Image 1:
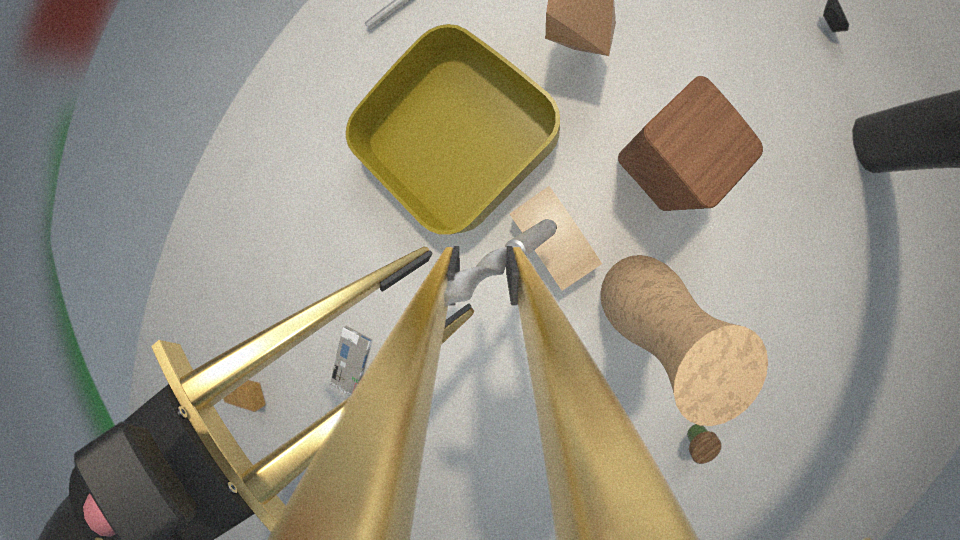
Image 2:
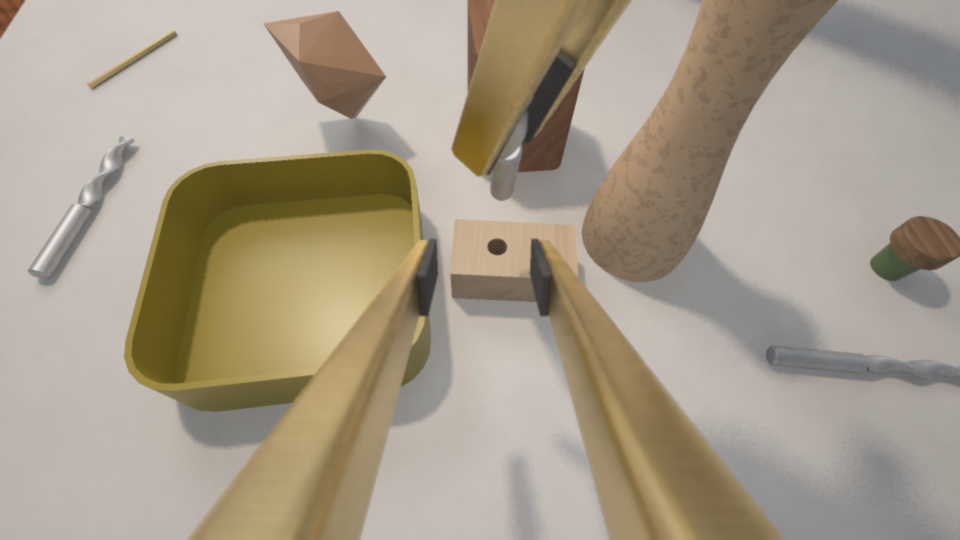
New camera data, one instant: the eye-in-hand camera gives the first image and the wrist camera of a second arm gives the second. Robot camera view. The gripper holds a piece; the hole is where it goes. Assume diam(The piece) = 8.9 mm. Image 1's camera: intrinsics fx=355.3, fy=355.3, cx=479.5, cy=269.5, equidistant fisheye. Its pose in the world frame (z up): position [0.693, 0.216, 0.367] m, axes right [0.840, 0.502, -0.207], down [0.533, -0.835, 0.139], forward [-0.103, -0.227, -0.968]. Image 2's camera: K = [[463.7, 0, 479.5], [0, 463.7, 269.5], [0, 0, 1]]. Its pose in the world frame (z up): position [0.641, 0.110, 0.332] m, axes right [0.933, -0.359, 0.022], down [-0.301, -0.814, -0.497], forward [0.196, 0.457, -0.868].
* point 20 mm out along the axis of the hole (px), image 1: (548, 227)
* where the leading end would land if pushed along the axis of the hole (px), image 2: (496, 246)
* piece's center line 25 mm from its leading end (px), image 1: (528, 241)
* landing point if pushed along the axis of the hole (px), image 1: (549, 226)
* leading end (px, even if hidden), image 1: (548, 227)
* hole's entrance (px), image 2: (497, 246)
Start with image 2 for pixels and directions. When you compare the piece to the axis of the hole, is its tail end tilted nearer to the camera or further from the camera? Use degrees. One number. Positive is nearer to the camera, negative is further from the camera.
22
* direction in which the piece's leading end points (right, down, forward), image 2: [0.00, 0.14, 0.99]
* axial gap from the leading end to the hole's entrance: 39 mm
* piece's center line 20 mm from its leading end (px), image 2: (504, 171)
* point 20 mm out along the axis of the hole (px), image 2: (499, 220)
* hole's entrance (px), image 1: (549, 227)
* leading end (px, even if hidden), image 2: (501, 190)
